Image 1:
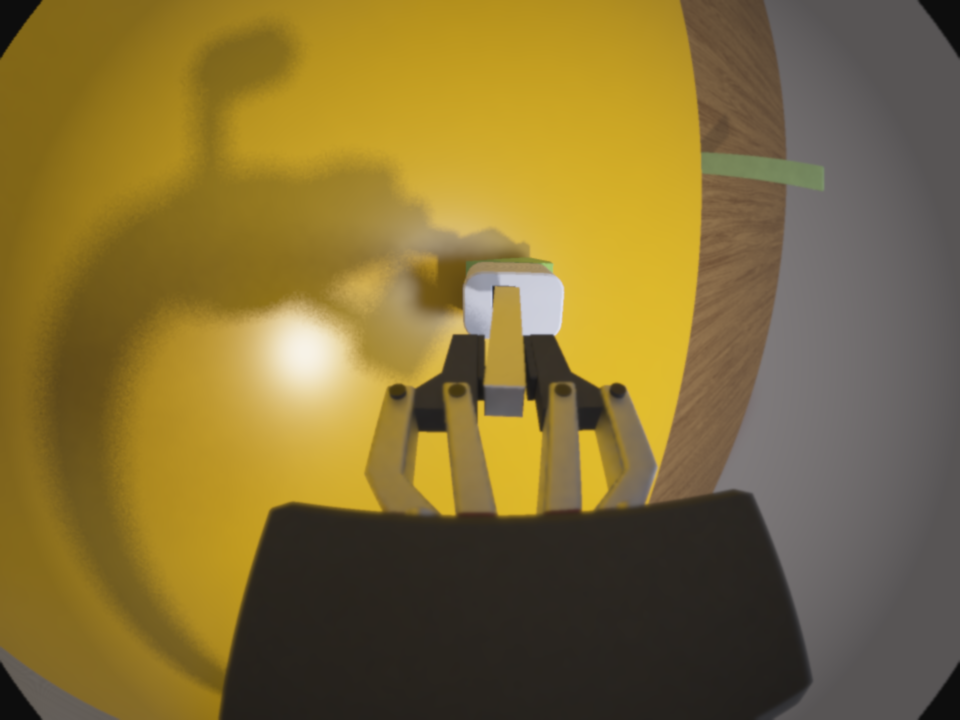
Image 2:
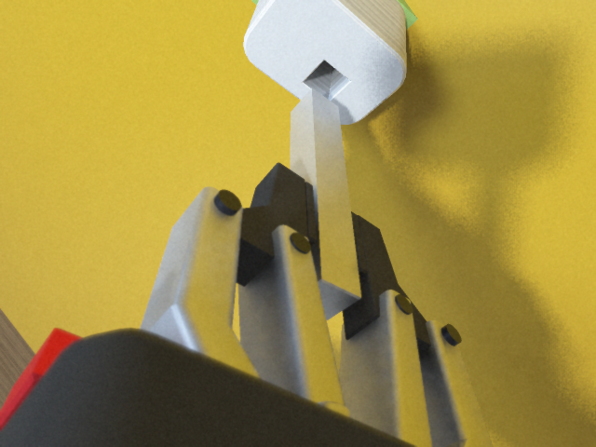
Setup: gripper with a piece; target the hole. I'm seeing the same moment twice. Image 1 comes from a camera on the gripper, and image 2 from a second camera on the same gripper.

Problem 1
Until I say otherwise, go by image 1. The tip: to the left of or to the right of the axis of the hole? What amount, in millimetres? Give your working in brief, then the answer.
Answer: Tip at [507, 297], hole at [503, 296]
Gap along the axis ≈ 12.1 mm
Pushed straight in, it lands at [505, 291]
Its miss has a component of 2.1 px to the right
Scale that way ≈ 2.14 px/mm
Offset = 2.1 / 2.14 = 1.0 mm
So: Right, 1.0 mm
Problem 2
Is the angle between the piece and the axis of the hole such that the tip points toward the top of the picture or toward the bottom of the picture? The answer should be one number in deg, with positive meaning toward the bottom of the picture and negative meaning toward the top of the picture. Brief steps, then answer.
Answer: Tip at [507, 297]
50 mm back along its center line: [505, 358]
If it were straight, that would be at [516, 336]
The difference has a component of 23.2 px toward the bottom of the picture
At about 3.06 px/mm, that's 23.2 / 3.06 = 7.6 mm
Its tail end leans asin(7.6 / 50) = 9° that way, so its tip points toward the top of the picture
So: -9
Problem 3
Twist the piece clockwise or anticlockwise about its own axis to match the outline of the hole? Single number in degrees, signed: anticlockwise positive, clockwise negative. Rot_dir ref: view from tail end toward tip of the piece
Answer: -1
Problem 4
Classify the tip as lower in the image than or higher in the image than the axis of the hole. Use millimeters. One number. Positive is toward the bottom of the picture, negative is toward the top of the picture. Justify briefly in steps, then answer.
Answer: Tip at [507, 297], hole at [503, 296]
Gap along the axis ≈ 12.1 mm
Pushed straight in, it lands at [505, 291]
Its miss has a component of 5.6 px toward the top of the picture
Scale that way ≈ 2.07 px/mm
Offset = 5.6 / 2.07 = 2.7 mm
So: -2.7
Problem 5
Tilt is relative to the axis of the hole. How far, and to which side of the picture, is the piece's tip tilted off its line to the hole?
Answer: 3° to the right
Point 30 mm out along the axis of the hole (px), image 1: [506, 314]
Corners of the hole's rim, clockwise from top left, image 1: [492, 285], [515, 286], [514, 308], [491, 307]
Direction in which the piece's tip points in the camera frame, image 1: [0.08, -0.53, 0.84]
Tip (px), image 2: [314, 108]
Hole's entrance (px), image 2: [326, 82]
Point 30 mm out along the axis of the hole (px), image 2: [315, 144]
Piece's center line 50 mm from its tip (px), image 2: [320, 226]
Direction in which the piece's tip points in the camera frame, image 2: [0.01, -0.73, 0.69]
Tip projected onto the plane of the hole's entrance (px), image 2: [318, 85]
